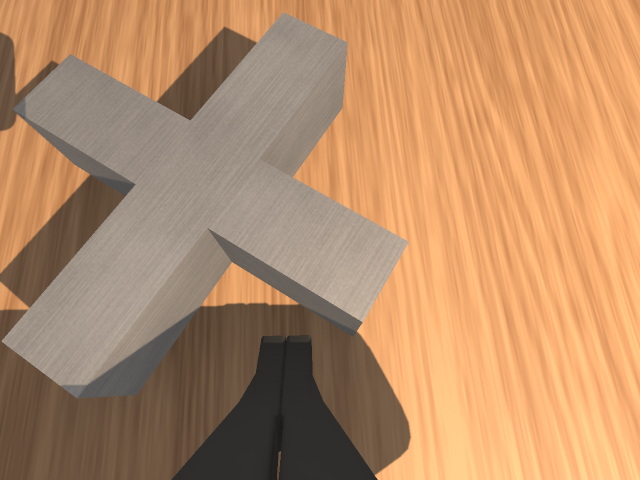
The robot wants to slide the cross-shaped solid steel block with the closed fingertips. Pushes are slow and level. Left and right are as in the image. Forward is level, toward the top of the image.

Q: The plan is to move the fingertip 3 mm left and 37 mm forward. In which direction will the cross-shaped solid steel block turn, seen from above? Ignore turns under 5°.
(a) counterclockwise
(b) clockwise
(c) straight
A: a

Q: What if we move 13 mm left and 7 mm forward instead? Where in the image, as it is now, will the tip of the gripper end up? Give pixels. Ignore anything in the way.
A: (246, 330)
